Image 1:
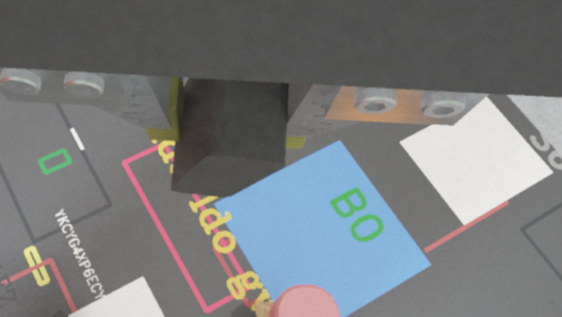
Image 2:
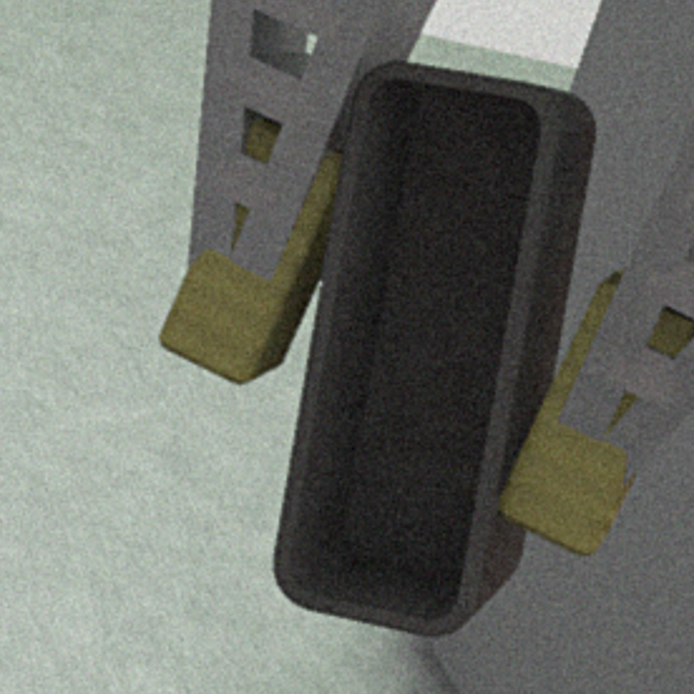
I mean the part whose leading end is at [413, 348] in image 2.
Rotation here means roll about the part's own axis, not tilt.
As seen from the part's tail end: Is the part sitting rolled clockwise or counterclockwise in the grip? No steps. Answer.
Clockwise

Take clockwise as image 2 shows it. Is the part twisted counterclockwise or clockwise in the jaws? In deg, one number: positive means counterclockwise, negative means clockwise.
15

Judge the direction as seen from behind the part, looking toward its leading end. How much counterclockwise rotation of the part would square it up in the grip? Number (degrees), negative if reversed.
15

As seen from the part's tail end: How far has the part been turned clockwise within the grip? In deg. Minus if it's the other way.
15
